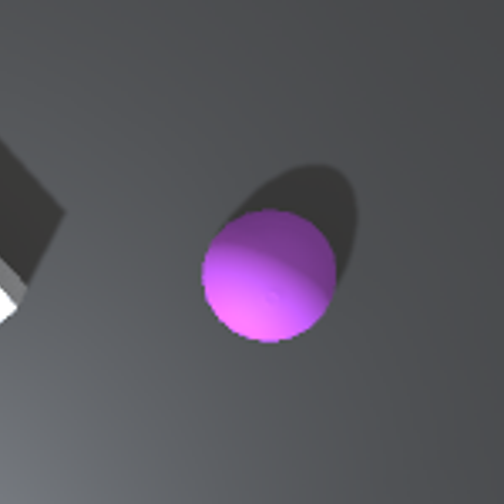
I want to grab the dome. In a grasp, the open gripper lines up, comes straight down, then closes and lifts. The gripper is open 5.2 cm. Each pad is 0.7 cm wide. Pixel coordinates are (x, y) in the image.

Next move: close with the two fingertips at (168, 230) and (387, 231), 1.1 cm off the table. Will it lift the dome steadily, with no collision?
No.
